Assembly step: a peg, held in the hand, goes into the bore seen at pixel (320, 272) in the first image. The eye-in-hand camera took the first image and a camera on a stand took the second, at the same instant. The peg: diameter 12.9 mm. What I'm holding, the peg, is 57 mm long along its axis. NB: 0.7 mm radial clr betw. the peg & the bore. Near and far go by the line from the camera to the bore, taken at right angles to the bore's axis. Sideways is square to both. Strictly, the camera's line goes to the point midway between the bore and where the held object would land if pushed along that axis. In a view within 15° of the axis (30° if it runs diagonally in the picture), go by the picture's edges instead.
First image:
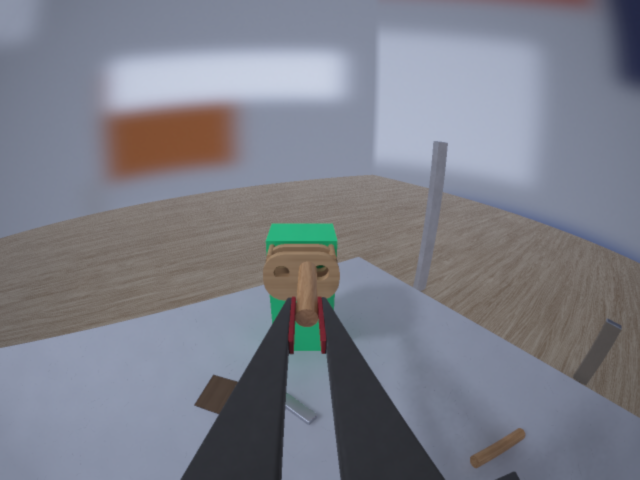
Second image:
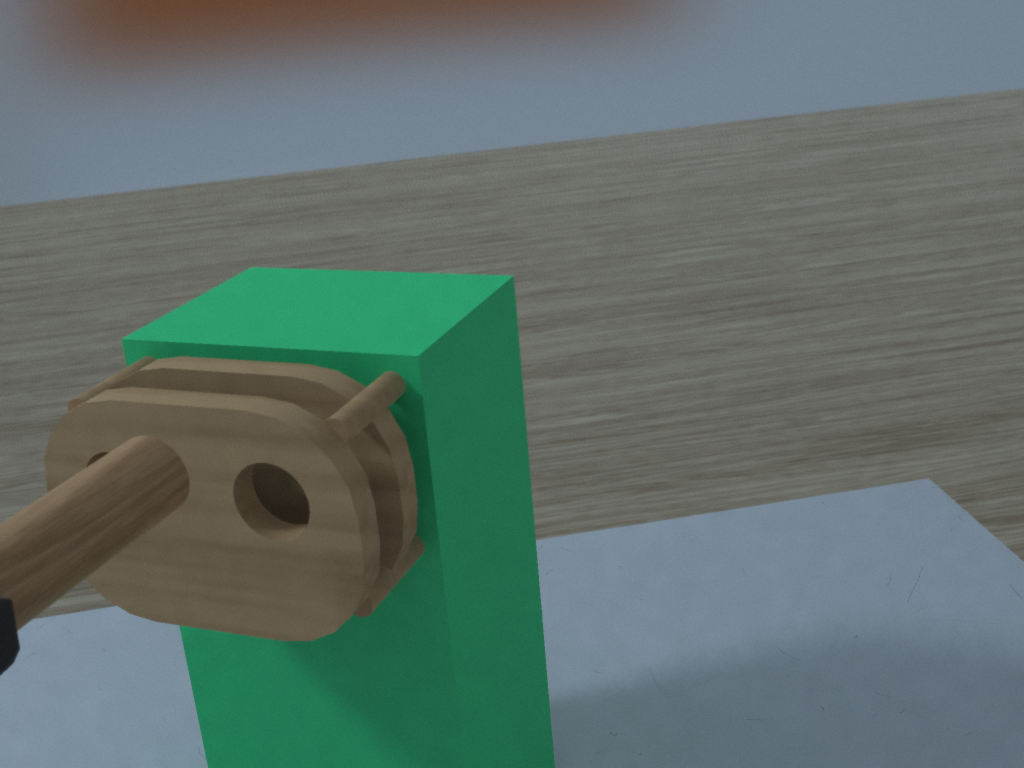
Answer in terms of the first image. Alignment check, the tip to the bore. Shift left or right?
Right

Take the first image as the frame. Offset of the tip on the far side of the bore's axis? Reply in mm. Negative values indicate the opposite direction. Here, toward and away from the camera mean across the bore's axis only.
-11.8

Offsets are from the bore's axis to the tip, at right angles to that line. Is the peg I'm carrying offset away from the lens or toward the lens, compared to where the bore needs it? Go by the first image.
It's offset toward the lens.

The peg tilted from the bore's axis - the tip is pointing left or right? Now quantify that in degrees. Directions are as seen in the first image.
Right, 1 degree
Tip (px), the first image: (307, 269)
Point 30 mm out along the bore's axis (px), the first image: (322, 293)
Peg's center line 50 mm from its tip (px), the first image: (306, 311)
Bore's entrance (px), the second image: (271, 502)
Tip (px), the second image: (154, 473)
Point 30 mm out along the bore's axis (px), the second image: (164, 595)
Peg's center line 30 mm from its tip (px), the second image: (18, 570)
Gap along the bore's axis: 14.7 mm
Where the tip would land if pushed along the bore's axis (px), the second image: (207, 435)
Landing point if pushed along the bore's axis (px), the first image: (307, 260)
